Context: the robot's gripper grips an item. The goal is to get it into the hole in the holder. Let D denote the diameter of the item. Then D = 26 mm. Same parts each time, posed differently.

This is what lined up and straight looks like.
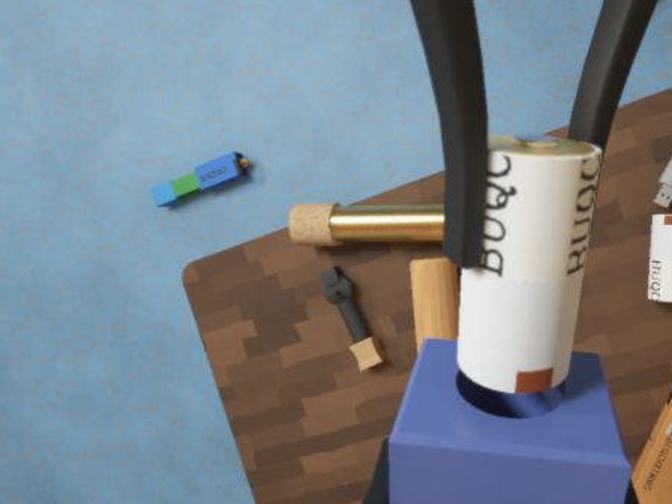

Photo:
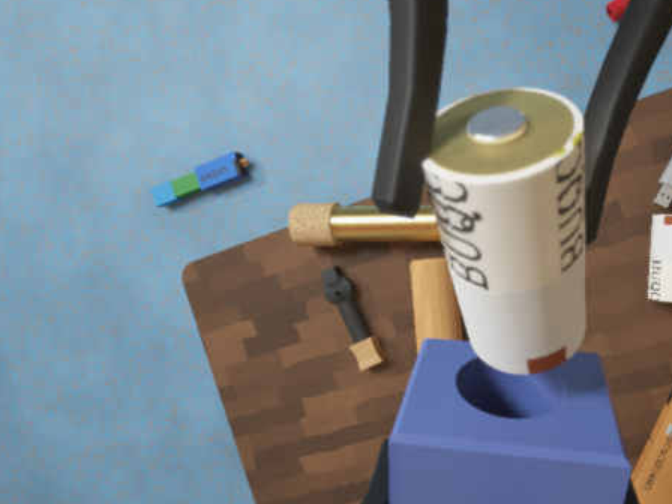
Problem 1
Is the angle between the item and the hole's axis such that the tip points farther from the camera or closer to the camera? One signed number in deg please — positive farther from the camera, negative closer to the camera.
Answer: 25
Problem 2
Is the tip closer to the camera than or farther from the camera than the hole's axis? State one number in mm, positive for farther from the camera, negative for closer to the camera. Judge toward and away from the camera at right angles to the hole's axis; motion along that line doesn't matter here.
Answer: -1
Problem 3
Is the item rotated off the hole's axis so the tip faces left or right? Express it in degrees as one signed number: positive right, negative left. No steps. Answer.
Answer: 9
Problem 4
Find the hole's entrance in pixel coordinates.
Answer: [510, 382]
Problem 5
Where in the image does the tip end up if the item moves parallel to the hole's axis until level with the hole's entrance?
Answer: [519, 387]
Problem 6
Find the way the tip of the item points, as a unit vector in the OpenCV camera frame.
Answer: [0.17, 0.67, 0.72]

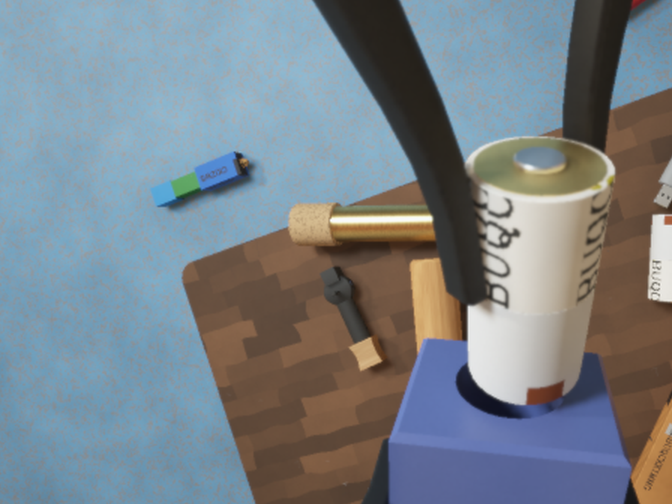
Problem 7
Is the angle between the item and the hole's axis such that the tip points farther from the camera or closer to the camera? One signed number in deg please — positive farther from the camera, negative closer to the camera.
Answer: 14
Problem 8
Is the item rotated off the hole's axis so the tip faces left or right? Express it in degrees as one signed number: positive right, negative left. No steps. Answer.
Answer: 1
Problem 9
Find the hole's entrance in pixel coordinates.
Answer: [510, 382]
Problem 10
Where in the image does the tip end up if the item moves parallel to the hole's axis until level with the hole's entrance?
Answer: [521, 383]
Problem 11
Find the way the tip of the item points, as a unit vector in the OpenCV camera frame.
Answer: [0.01, 0.79, 0.61]

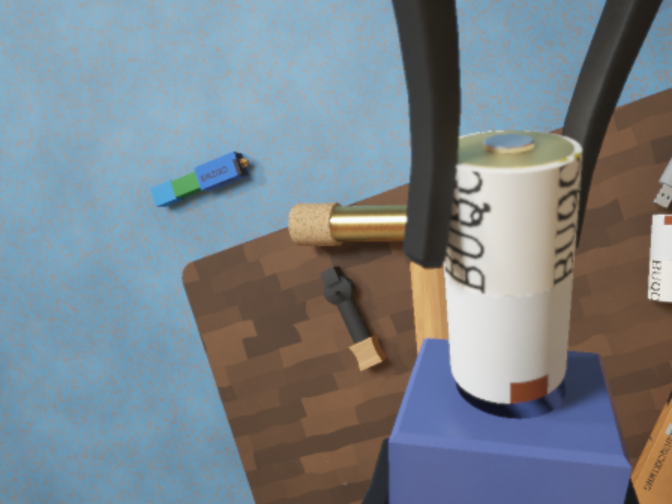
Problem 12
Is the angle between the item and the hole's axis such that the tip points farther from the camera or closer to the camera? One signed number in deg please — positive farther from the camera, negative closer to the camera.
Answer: 7
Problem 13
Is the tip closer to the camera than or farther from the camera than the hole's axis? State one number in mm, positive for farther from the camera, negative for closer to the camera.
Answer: -3
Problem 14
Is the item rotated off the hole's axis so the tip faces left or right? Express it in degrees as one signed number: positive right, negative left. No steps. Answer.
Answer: 4
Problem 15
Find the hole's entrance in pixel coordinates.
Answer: [510, 382]
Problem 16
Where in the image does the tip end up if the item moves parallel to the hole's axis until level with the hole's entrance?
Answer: [505, 390]
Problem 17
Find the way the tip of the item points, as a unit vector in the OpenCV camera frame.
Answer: [0.04, 0.87, 0.50]

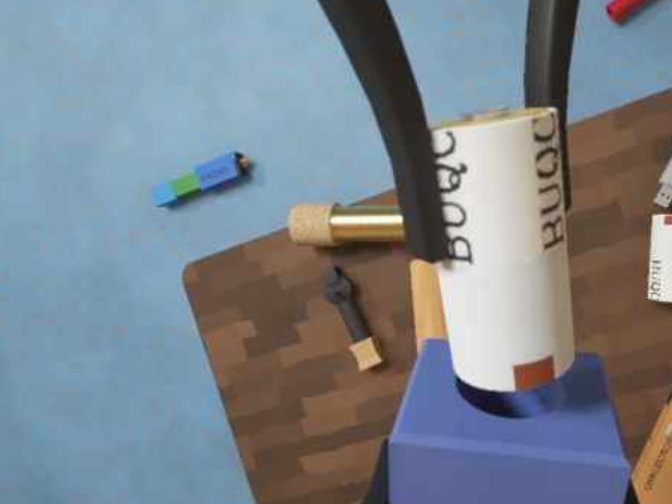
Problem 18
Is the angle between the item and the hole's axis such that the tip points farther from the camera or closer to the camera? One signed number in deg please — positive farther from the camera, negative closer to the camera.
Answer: -1
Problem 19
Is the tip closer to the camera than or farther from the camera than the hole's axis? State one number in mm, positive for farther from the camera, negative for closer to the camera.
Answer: -8
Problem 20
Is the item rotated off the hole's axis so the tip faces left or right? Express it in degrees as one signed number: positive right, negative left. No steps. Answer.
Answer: 11
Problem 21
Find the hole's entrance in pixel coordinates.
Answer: [510, 382]
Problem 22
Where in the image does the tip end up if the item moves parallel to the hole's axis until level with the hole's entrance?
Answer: [508, 403]
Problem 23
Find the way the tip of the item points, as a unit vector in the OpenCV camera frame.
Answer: [0.14, 0.92, 0.35]

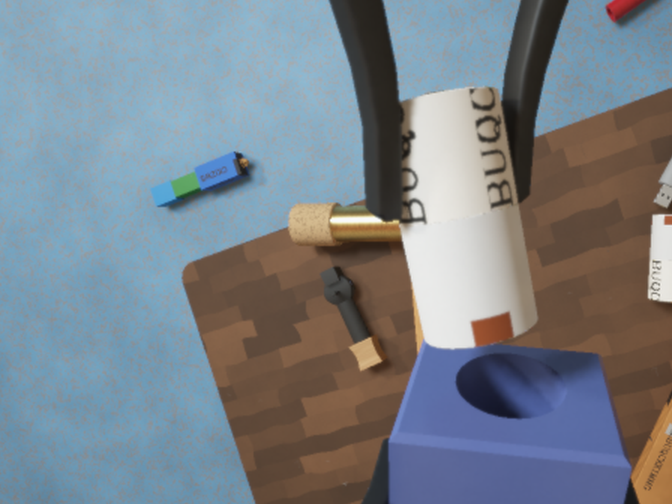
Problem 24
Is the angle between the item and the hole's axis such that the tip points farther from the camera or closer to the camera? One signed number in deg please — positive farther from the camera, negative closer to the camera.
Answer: -11
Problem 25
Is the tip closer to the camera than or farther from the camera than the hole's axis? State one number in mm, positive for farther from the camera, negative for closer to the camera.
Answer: -1
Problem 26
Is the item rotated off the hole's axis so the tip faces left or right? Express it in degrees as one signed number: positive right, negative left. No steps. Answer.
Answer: 15
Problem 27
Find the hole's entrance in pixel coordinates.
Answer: [510, 382]
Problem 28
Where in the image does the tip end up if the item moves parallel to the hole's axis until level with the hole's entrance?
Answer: [477, 382]
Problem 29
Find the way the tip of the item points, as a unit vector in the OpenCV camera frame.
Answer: [0.19, 0.96, 0.20]

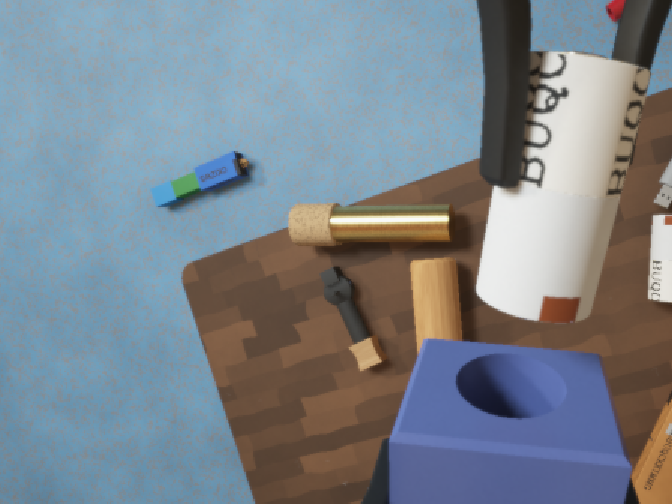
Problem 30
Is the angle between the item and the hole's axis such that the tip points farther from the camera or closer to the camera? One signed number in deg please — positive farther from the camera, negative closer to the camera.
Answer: -6
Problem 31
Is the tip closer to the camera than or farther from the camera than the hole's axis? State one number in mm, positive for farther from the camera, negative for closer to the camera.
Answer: 2
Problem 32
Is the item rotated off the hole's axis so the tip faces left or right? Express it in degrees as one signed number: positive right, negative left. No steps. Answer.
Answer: -5
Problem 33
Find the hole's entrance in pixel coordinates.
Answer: [510, 382]
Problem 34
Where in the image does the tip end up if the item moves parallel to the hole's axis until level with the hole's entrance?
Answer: [523, 379]
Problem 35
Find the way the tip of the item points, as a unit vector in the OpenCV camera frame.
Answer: [-0.15, 0.93, 0.32]

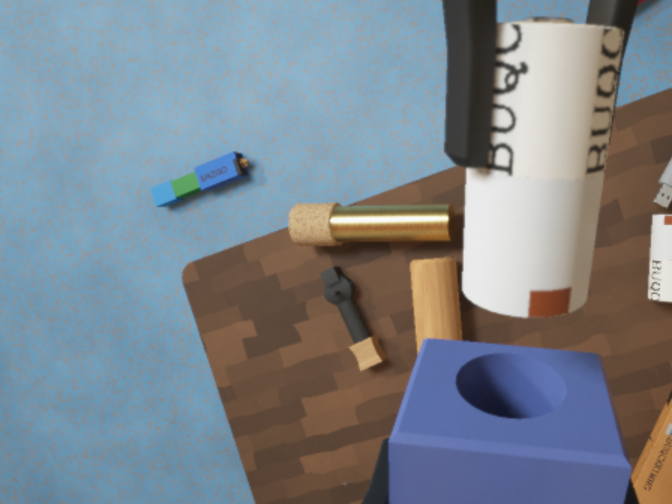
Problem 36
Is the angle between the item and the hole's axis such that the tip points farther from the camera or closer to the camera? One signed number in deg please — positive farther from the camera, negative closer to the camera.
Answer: -1
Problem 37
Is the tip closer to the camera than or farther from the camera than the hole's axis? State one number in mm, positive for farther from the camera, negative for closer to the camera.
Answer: -5
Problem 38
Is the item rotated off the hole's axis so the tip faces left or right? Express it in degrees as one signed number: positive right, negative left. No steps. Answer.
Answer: 1
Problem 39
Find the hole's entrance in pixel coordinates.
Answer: [510, 382]
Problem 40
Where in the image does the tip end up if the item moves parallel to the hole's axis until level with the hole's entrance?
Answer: [513, 394]
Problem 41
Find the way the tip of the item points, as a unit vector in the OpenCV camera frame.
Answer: [-0.03, 0.92, 0.39]
